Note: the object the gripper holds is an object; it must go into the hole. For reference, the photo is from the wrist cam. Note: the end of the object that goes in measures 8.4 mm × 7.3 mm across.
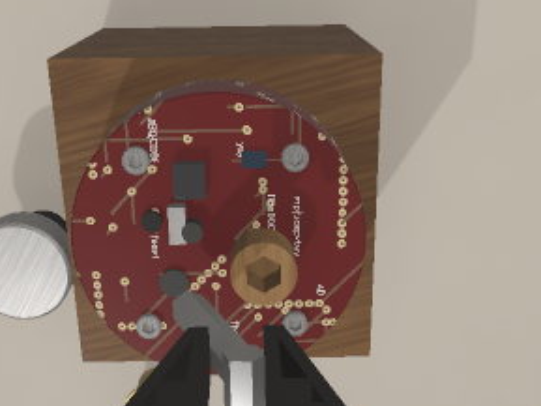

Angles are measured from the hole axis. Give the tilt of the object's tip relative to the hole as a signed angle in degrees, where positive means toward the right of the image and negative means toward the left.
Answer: -21°

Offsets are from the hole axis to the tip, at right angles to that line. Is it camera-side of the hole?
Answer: No.

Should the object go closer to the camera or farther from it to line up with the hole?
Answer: Closer

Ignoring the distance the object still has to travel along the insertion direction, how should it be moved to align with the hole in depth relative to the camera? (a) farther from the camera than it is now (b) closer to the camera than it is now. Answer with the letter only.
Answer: b

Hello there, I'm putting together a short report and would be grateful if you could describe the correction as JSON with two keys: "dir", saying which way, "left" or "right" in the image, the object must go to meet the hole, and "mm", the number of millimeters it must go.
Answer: {"dir": "right", "mm": 16.7}
